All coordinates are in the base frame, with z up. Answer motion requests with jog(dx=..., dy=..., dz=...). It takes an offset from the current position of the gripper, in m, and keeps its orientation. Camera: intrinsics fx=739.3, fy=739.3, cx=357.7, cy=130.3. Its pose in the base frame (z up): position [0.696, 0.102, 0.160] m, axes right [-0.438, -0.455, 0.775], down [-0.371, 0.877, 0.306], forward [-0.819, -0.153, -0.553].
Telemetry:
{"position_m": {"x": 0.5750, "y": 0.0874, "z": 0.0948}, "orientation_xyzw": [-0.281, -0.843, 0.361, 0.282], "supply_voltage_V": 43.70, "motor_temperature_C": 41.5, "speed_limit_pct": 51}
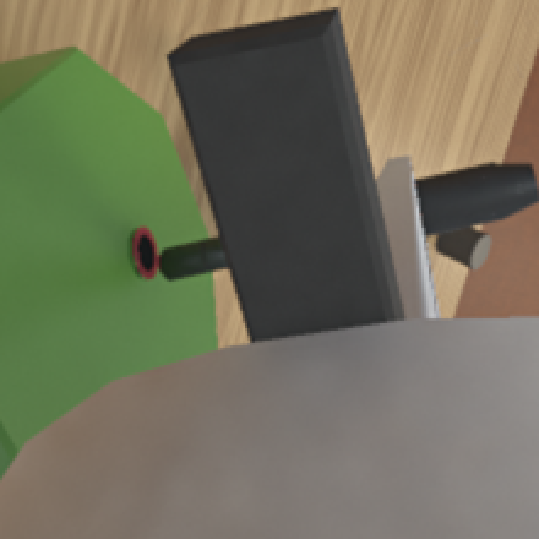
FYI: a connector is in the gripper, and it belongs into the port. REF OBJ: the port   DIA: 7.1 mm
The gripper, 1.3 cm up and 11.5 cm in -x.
jog(dx=-0.1150, dy=0.0000, dz=0.0130)

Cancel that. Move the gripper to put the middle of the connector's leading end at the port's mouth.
jog(dx=0.0031, dy=-0.0007, dz=-0.0025)

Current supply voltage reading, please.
43.70 V
